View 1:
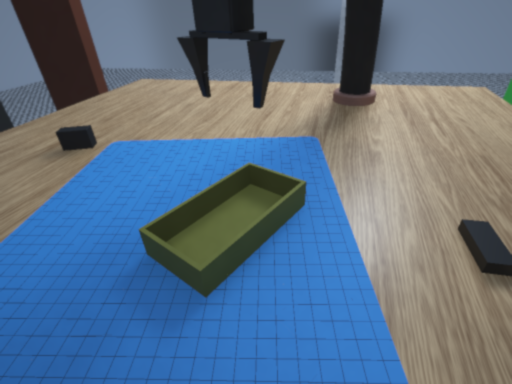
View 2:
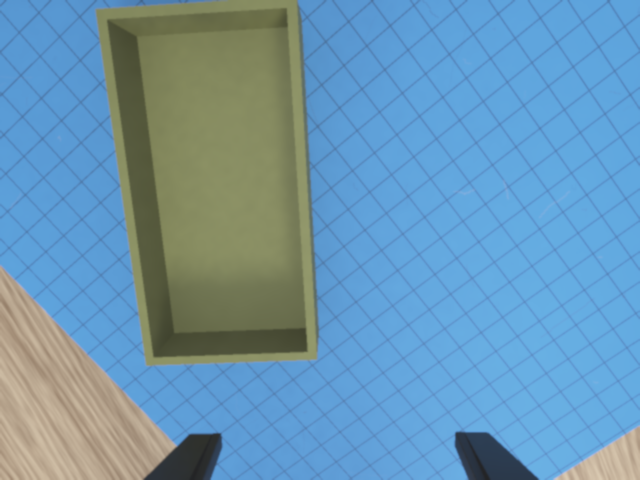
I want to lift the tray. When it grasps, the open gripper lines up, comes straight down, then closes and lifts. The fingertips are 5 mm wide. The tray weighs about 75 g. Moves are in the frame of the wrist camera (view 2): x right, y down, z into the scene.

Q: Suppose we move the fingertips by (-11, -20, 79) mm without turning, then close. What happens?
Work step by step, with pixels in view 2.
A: Open fingertips: (236, 319) and (378, 318)
Their height above the table: 23 mm
Way in: clear.
The fingers overlap it by 7 mm from their tips.
Width at the pads: 3 mm
Once gripped, the pads press on it head-on.
Weight: about 75 g
Center of mass: (225, 192), 69 mm horizontally from the middle of where it's gripped
The pads can hold that.
Answer: It's held firmly, and lifts cleanly.
